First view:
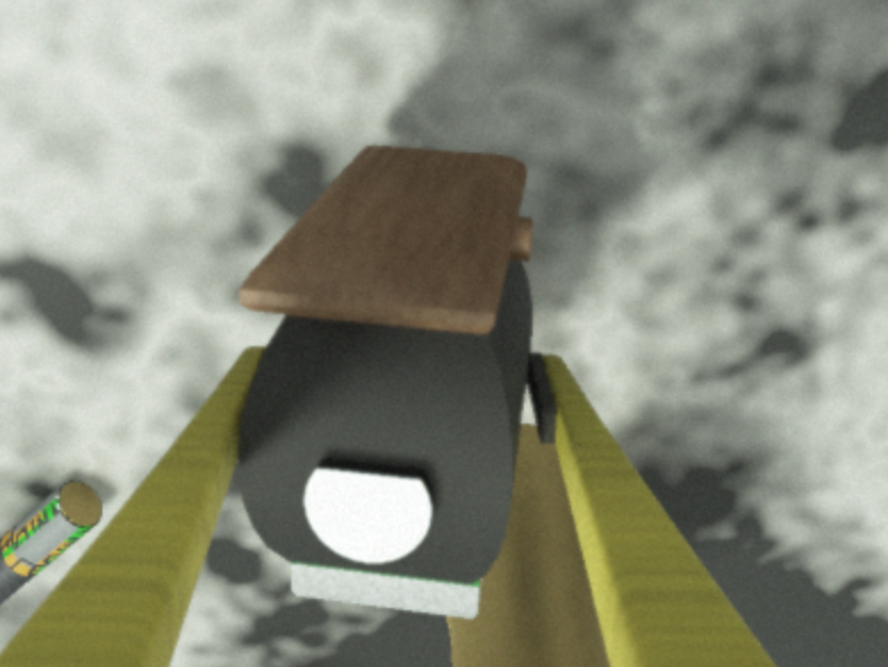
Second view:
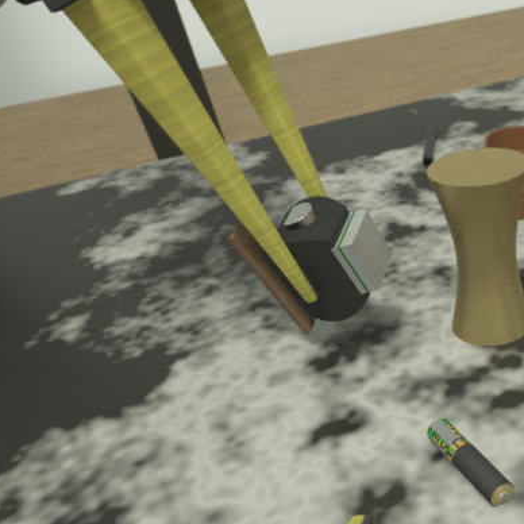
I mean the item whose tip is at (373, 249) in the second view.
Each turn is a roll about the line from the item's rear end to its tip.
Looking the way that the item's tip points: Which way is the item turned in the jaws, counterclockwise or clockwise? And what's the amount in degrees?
9 deg clockwise

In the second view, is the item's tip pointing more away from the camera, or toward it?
Toward

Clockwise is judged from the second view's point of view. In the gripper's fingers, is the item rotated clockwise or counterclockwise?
Counterclockwise

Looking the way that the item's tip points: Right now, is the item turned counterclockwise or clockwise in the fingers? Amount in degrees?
9 deg clockwise
